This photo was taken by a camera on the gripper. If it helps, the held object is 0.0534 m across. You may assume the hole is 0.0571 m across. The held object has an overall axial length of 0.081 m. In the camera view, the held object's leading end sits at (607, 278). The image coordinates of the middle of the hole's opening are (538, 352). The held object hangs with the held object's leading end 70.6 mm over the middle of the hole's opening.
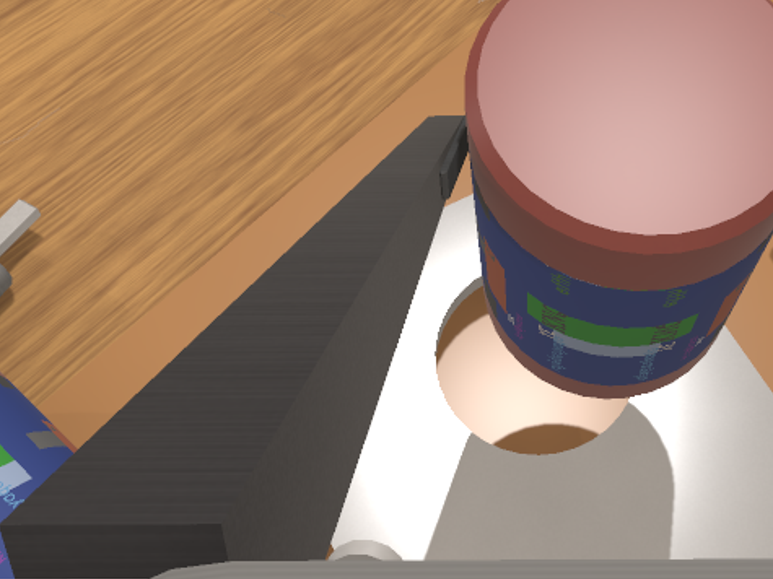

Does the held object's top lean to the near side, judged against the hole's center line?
yes
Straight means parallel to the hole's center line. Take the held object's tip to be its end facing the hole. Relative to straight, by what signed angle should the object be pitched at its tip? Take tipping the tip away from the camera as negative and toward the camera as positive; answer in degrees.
+4.8°
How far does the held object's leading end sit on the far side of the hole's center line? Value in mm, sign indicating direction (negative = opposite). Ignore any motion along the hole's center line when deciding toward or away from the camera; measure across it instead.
-8
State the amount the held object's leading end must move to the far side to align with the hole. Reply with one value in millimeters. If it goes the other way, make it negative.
8
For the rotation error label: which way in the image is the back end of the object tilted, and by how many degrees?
Left, 2.2°
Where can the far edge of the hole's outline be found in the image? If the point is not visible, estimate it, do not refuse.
(560, 262)
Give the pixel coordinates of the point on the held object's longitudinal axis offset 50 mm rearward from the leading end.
(627, 175)
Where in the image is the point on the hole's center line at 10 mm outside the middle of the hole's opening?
(540, 338)
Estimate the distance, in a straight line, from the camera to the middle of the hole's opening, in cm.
28.8 cm
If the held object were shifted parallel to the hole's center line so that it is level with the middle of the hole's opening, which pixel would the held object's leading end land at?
(575, 388)
